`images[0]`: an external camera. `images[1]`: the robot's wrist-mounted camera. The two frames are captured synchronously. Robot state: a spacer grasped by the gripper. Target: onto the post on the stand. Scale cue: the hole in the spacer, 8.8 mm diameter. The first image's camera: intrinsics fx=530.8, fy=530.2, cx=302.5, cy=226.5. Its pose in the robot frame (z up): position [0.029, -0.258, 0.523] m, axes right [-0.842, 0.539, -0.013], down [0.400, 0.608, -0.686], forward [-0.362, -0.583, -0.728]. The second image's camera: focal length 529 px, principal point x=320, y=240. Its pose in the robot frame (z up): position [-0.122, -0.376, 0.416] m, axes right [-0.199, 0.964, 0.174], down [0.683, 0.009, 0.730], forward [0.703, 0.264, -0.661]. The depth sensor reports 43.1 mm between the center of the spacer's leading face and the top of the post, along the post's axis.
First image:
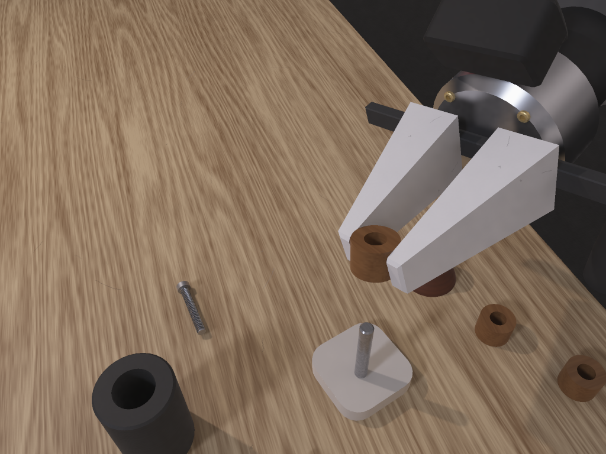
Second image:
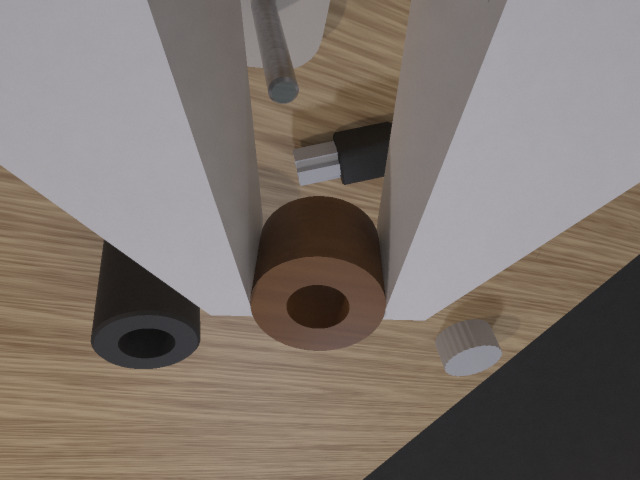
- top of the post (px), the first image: x=366, y=327
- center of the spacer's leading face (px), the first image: x=374, y=268
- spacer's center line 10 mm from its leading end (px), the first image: x=375, y=247
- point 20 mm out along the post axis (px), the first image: x=370, y=301
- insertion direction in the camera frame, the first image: [0.01, 0.69, 0.73]
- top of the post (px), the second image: x=283, y=92
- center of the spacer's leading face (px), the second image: x=319, y=243
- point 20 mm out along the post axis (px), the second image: x=297, y=150
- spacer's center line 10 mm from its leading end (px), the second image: x=318, y=288
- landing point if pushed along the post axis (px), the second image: x=284, y=94
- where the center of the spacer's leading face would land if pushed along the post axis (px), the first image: x=366, y=328

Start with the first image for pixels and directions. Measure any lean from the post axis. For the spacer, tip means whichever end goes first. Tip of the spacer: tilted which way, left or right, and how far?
4.0° to the right

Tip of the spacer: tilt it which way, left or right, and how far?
4.0° to the left

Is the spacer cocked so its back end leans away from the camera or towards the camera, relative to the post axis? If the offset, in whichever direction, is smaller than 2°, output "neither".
away

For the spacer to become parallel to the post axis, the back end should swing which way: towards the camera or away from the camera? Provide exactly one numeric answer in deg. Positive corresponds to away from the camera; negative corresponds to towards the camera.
-13.2

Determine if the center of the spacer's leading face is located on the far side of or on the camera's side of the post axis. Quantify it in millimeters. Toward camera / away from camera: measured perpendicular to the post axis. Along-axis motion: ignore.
camera's side, 0.5 mm

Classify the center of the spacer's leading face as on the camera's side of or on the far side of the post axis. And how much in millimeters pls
camera's side, 0.5 mm
